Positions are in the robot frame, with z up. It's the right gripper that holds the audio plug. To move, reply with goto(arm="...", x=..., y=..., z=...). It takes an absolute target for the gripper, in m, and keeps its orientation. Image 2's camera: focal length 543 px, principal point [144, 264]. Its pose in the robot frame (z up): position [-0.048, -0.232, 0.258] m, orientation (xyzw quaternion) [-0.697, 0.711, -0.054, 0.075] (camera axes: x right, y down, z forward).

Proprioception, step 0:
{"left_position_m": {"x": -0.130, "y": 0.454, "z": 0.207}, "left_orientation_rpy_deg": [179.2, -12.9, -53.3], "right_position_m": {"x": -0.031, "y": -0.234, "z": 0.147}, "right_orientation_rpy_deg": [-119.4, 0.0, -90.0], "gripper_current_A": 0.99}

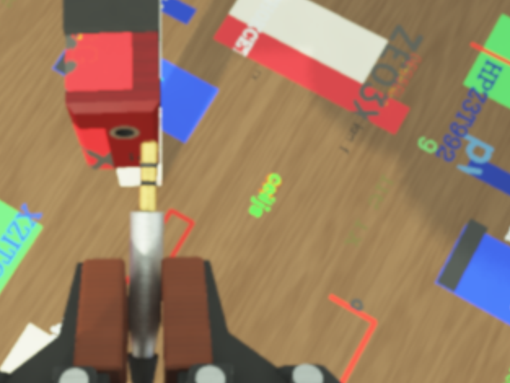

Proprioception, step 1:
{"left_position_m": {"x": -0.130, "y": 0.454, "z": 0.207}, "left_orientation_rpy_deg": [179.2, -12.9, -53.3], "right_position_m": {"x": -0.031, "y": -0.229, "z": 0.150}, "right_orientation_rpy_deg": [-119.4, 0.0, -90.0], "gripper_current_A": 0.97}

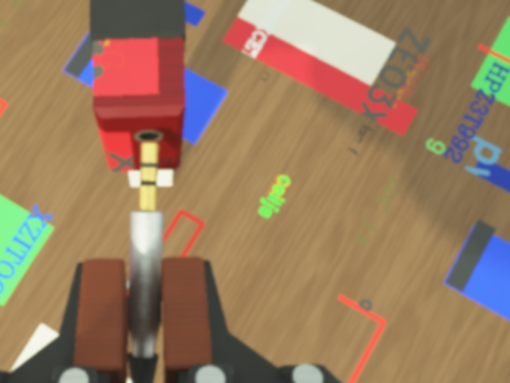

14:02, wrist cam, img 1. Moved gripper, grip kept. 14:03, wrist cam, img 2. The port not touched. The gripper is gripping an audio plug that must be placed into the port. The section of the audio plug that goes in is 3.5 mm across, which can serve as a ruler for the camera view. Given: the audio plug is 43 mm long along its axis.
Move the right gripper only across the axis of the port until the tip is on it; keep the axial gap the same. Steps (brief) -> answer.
Now at {"x": -0.031, "y": -0.229, "z": 0.150}
Move by {"x": 0.000, "y": 0.000, "z": -0.007}
x: -0.031 + 0.000 = -0.031
y: -0.229 + 0.000 = -0.229
z: 0.150 - 0.007 = 0.143
Answer: goto(arm="right", x=-0.031, y=-0.229, z=0.143)
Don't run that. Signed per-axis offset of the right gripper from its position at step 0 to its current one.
{"x": 0.000, "y": 0.005, "z": 0.003}
